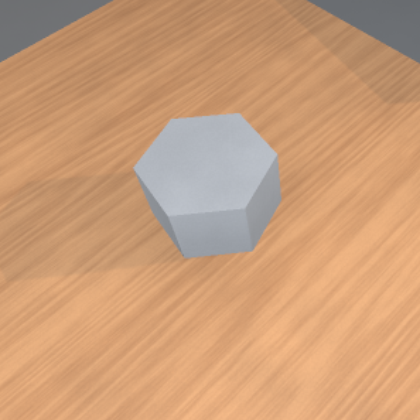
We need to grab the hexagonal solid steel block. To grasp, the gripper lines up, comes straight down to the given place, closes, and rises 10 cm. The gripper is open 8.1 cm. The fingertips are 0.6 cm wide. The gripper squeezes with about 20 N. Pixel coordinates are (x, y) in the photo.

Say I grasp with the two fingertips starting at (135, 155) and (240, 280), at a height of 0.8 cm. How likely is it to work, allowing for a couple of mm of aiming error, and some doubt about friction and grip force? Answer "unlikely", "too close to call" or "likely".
too close to call
